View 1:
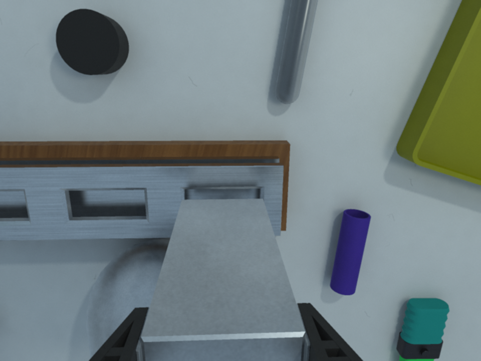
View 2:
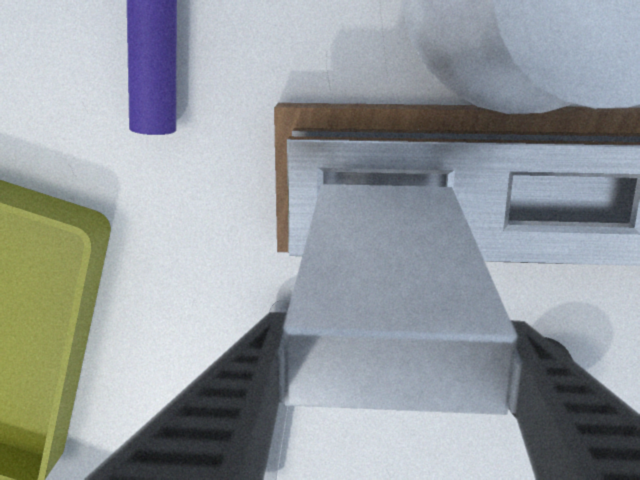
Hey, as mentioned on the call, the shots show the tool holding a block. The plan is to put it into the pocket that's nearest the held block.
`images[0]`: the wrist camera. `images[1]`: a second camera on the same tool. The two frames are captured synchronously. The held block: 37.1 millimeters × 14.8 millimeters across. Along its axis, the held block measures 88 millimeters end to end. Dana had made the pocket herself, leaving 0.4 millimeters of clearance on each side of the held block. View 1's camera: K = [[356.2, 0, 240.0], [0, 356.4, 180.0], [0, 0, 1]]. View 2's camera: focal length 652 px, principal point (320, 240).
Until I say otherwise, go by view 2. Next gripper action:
It's lined up and straight, so guide it straight in.
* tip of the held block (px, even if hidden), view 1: (222, 213)
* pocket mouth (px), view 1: (222, 204)
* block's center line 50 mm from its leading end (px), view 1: (223, 271)
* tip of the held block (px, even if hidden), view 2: (385, 209)
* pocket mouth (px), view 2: (384, 199)
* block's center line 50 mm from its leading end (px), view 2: (390, 279)
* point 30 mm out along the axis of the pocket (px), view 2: (386, 231)
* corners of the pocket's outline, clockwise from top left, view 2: (322, 172), (448, 175), (445, 224), (322, 221)
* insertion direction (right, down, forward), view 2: [0.07, -0.35, 0.94]
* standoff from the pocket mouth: 10.9 mm
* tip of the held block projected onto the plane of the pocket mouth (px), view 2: (384, 198)
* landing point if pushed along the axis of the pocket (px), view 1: (222, 205)
